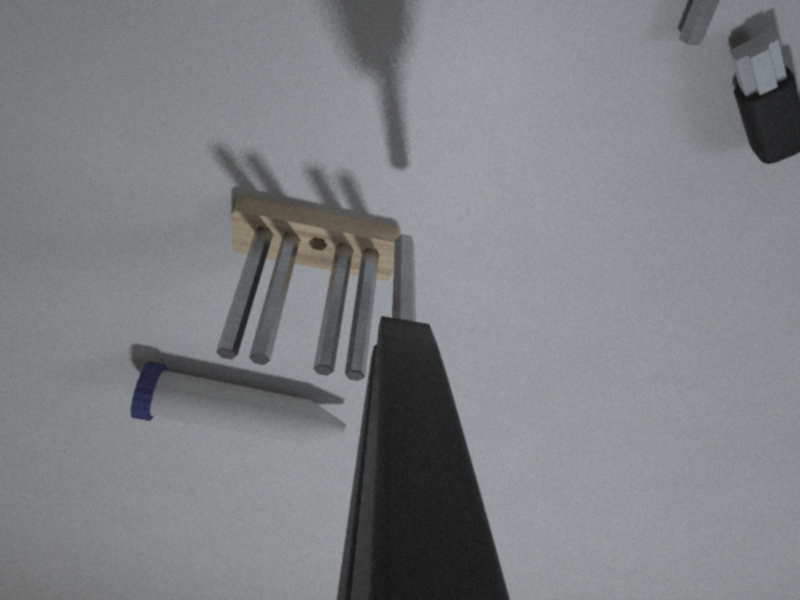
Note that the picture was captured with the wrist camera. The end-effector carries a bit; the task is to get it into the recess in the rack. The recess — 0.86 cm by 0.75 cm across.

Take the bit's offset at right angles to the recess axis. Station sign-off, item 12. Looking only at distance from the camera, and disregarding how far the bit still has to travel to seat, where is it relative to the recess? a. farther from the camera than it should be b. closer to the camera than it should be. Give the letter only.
b
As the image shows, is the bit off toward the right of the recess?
Yes
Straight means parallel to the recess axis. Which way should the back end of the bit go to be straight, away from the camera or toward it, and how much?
Away from the camera, 14.4 degrees.
